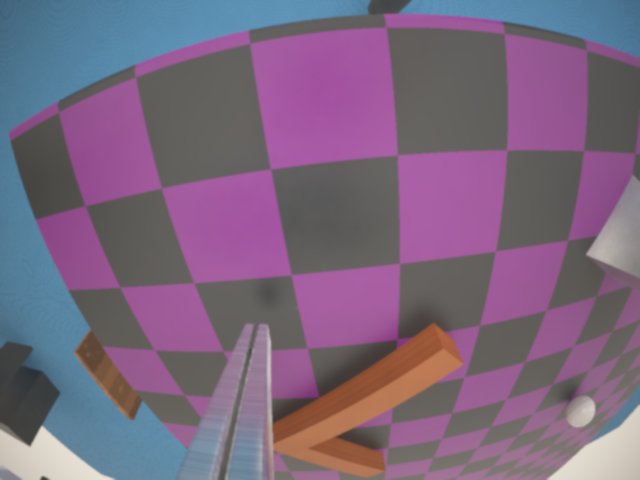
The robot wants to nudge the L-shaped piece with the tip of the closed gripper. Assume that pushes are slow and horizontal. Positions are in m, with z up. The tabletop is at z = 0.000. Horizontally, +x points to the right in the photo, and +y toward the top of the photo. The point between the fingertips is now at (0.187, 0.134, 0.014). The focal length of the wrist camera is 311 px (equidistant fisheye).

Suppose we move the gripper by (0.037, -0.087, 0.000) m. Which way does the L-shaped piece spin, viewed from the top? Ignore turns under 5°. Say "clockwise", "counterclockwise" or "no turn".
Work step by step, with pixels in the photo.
The push goes from (258, 332) to (334, 426).
In the photo, it goes mostly down.
The center of mass is at (345, 428). Projected to the push's height, it's at (345, 434).
The push's line passes through the center of mass.
Pushing down, through the center of mass, slides it with almost no turn.
Answer: no turn

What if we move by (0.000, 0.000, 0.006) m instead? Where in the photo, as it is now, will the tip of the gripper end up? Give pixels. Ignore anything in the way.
(256, 341)

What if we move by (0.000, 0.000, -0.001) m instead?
(259, 331)

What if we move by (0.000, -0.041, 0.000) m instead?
(268, 385)

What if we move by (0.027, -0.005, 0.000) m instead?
(318, 341)
